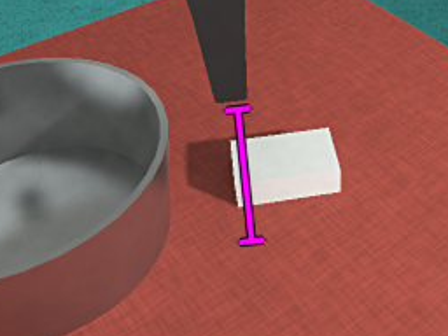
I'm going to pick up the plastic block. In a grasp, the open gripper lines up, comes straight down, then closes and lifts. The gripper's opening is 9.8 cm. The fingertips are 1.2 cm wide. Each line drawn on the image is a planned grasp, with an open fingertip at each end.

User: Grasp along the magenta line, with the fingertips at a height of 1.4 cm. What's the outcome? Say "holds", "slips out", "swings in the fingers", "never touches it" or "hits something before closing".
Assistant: holds
